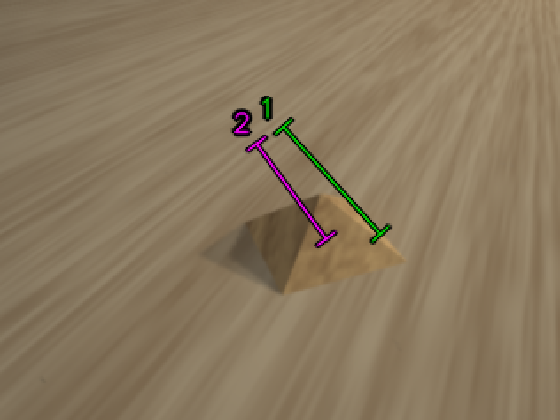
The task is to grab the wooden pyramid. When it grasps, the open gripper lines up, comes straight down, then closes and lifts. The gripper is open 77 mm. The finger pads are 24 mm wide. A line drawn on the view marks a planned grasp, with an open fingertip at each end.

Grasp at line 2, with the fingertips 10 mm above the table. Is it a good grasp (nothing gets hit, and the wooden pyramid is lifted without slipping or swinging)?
No.
